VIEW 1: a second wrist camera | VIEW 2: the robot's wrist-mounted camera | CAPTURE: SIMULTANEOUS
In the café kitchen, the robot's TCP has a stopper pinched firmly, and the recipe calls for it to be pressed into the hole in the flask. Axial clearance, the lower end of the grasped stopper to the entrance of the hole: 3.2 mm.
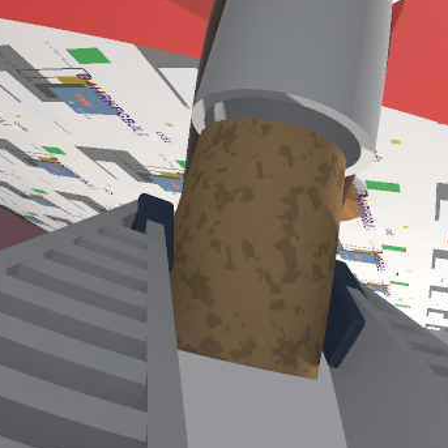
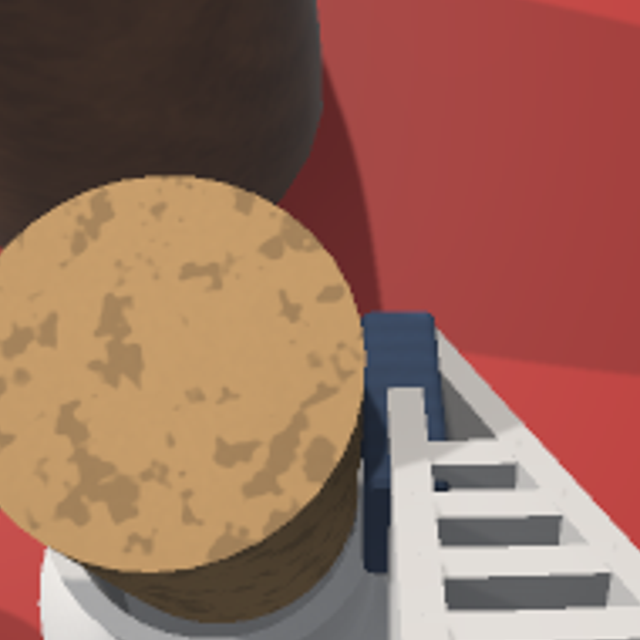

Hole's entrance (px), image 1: (281, 140)
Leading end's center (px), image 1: (271, 153)
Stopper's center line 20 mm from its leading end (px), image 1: (248, 266)
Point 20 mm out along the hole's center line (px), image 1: (254, 248)
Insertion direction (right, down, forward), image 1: [0.30, -0.90, 0.32]
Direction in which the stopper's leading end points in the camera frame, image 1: [0.25, -0.91, 0.32]
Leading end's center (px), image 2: (220, 487)
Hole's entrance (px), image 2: (210, 493)
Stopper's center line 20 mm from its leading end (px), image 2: (187, 427)
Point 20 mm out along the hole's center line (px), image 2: (188, 434)
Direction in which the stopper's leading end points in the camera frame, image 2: [0.05, 0.48, 0.87]
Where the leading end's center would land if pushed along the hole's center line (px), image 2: (222, 496)
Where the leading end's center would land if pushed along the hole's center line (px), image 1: (276, 137)
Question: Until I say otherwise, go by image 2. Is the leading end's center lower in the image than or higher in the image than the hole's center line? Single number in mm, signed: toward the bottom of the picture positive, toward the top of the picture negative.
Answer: 0.3
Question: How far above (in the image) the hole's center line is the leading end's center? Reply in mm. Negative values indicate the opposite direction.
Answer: -0.3
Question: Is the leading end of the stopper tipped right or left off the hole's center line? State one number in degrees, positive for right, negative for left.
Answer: 3
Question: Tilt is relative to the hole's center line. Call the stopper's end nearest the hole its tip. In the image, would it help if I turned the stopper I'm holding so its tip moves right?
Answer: No
